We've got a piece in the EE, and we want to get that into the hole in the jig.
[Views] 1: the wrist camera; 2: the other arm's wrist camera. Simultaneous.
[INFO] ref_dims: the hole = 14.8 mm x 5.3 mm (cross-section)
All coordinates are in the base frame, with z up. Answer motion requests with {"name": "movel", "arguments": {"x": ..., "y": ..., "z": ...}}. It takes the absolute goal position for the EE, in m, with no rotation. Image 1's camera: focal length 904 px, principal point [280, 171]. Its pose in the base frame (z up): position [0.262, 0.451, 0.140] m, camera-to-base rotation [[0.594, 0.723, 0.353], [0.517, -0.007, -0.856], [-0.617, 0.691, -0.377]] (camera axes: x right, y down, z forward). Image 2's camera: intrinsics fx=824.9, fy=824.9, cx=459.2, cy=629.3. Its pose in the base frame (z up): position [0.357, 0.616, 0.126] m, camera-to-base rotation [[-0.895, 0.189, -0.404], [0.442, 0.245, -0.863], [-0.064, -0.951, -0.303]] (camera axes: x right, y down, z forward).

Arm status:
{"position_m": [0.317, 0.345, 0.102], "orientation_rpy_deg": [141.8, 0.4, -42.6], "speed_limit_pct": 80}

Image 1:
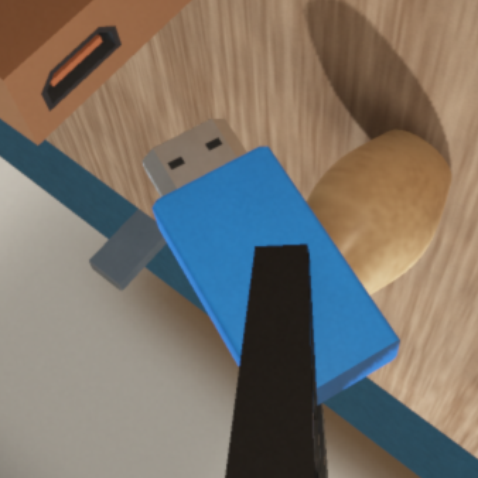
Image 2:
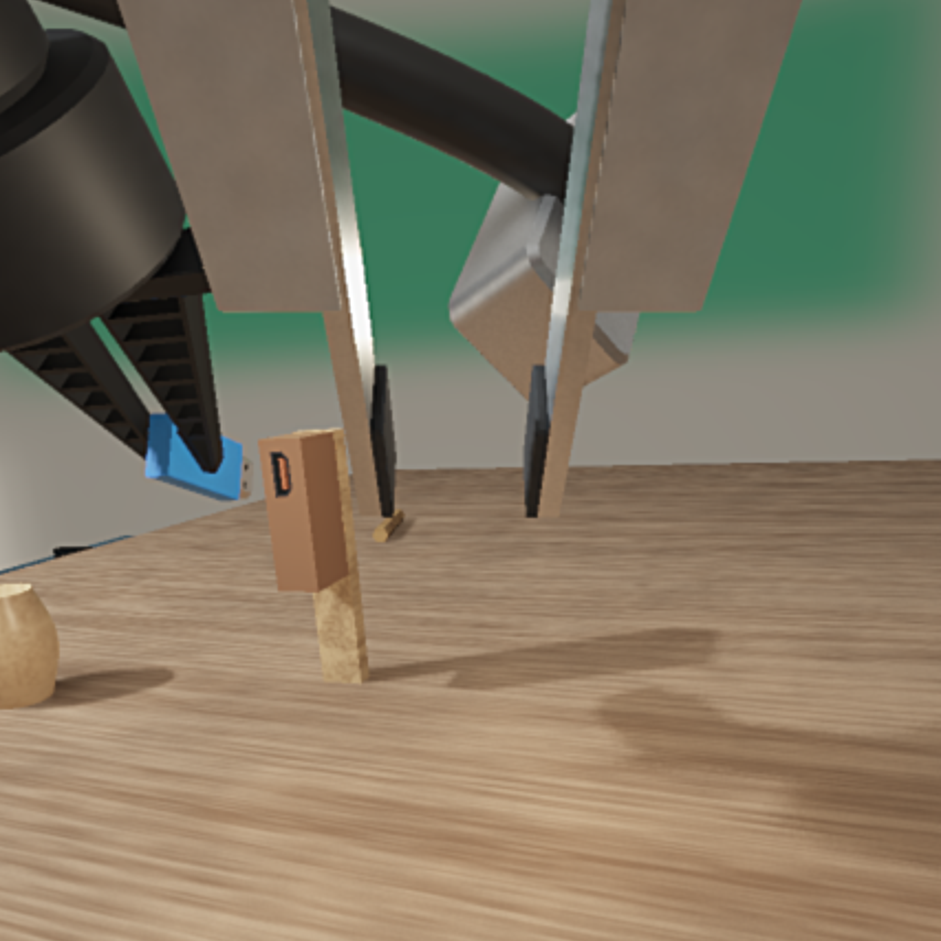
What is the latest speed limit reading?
80%
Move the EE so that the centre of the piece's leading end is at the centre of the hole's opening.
{"name": "movel", "arguments": {"x": 0.301, "y": 0.328, "z": 0.100}}
